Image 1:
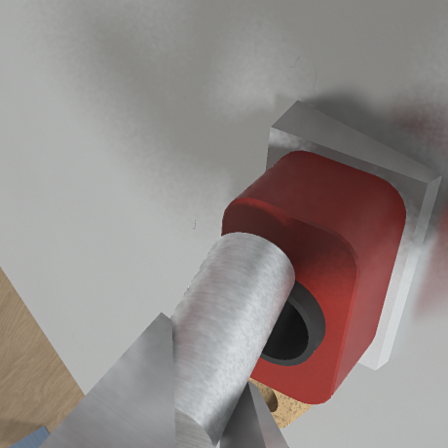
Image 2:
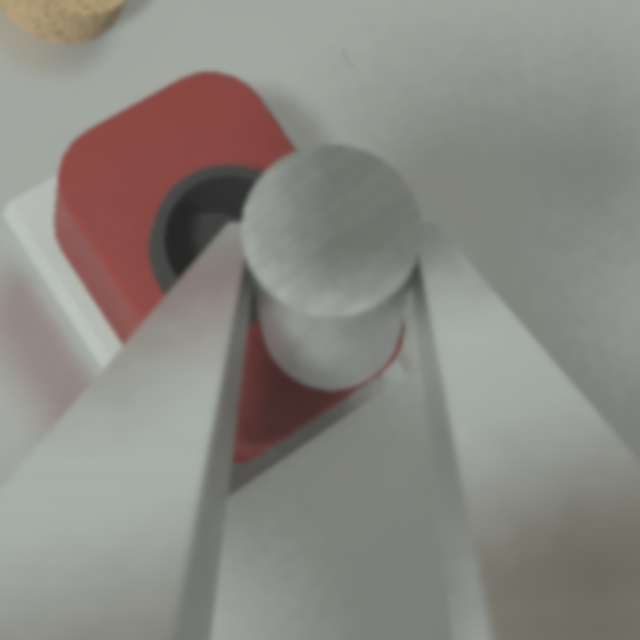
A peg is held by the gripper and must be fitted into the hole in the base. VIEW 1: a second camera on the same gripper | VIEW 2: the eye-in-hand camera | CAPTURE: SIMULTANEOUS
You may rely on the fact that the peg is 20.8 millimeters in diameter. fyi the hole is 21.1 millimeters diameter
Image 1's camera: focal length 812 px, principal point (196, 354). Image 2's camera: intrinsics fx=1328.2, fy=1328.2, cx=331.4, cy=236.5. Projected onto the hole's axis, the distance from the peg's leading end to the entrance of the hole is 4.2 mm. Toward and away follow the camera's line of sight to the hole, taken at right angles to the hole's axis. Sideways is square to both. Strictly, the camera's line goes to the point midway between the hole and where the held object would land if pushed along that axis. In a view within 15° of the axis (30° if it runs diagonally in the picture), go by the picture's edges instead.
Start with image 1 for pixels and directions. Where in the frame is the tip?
(251, 267)
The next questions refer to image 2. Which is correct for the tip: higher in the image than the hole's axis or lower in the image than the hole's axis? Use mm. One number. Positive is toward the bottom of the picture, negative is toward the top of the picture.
13
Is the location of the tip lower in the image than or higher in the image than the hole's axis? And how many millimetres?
13 mm lower
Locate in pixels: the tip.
(331, 321)
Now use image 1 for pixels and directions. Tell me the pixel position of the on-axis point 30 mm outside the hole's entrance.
(204, 399)
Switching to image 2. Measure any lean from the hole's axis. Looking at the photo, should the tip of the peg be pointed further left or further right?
It should be pointed further left.
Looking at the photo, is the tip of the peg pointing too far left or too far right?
It's pointing too far right.
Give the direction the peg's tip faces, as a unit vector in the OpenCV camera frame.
[0.00, 0.28, 0.96]
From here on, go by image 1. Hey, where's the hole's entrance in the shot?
(270, 325)
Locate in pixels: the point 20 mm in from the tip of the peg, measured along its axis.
(219, 329)
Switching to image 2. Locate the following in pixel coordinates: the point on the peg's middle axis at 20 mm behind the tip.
(331, 288)
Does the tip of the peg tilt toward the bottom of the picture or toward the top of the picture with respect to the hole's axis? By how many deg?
0°
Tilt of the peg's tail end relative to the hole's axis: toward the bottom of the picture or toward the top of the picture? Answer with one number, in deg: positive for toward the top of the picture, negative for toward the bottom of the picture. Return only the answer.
0
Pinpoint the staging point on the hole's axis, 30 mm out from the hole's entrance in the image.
(267, 180)
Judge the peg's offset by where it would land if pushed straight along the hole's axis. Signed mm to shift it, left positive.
15 mm
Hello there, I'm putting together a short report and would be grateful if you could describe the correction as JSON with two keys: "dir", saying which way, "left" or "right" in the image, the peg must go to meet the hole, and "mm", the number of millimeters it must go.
{"dir": "left", "mm": 15}
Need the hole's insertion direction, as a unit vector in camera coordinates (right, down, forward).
[-0.22, 0.27, 0.94]
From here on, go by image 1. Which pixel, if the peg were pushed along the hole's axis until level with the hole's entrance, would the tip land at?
(261, 258)
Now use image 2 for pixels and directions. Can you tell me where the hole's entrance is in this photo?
(232, 240)
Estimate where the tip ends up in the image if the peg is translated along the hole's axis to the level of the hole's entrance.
(325, 326)
